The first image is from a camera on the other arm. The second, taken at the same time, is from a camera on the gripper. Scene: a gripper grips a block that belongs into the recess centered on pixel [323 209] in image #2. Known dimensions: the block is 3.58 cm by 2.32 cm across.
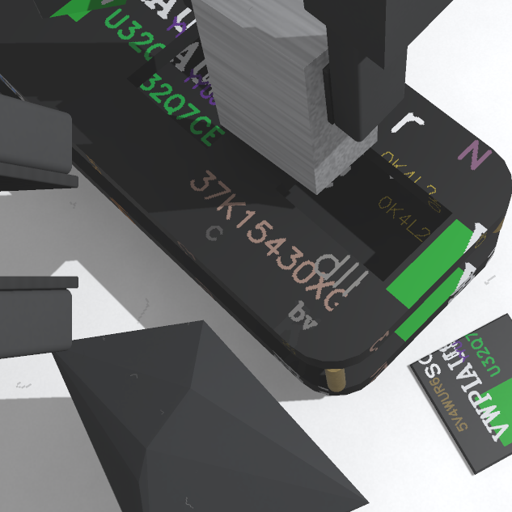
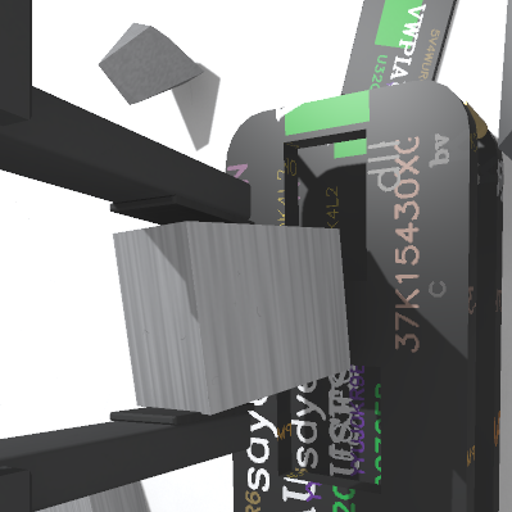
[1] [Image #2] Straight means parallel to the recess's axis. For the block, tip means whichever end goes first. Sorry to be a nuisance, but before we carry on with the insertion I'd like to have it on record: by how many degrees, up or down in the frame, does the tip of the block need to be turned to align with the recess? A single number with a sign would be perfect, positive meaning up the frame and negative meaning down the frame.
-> -6°
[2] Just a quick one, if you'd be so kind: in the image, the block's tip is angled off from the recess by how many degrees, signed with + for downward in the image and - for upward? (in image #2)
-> -6°
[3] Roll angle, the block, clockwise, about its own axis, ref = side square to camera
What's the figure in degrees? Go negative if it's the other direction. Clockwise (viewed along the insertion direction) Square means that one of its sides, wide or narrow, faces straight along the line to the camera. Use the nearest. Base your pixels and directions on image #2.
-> 4
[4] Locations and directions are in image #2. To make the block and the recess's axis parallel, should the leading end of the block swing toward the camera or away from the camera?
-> away
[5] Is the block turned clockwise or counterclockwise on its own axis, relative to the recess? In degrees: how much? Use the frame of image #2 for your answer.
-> 2° counterclockwise
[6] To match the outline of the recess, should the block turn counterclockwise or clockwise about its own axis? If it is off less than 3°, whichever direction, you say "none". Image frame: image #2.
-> none
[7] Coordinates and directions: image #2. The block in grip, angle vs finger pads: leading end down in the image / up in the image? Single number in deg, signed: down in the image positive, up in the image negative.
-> -9
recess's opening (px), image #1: [362, 200]
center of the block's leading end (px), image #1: [297, 132]
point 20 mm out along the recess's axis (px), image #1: [361, 161]
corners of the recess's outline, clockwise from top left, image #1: [275, 188], [343, 126], [452, 213], [383, 281]
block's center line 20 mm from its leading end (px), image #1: [291, 79]
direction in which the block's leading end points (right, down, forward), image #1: [0.06, 0.51, 0.86]
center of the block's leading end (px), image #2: [310, 301]
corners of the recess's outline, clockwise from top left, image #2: [283, 142], [366, 128], [366, 280], [285, 282]
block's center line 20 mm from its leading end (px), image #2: [254, 308]
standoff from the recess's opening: 5.0 mm
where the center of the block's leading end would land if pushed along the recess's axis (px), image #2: [321, 301]
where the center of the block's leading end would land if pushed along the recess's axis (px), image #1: [299, 142]
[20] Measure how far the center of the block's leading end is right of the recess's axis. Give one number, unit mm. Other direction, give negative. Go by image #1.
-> -15.4
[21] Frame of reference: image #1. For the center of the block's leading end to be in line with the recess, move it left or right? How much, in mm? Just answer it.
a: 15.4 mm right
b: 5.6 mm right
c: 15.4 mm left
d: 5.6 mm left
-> a
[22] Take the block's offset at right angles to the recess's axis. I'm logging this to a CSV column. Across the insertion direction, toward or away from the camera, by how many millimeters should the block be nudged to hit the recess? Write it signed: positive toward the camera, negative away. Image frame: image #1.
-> 19.6
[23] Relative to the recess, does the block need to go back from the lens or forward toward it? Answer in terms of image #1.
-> Forward toward the lens, 19.6 mm.
